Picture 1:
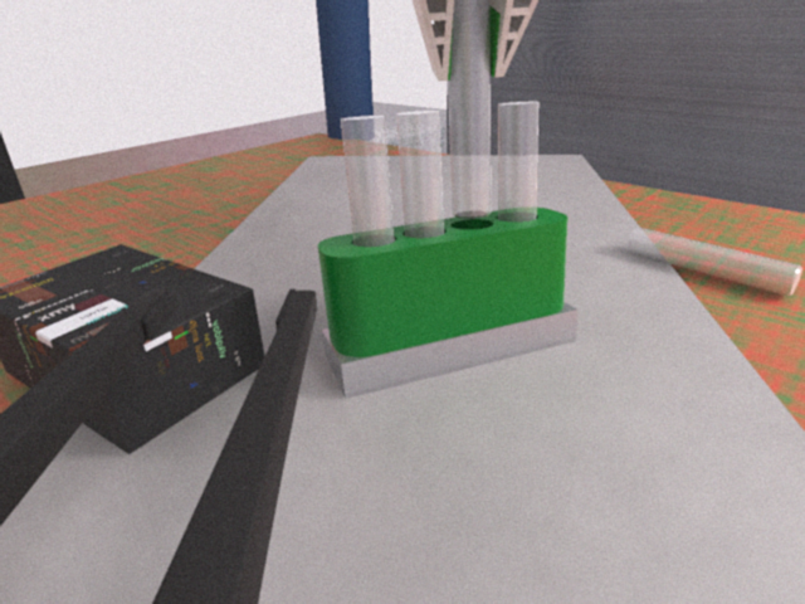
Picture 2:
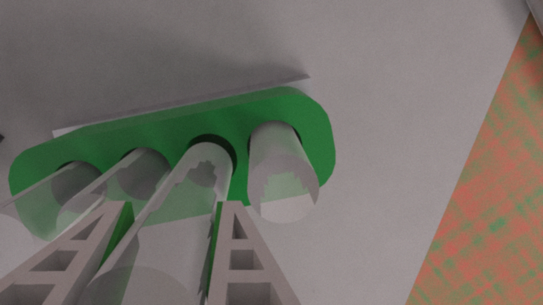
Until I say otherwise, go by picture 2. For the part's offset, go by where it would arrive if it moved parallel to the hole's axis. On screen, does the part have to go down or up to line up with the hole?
Up
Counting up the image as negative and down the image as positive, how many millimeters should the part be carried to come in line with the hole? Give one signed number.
-0.7 mm
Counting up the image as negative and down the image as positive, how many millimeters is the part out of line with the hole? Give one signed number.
+0.7 mm
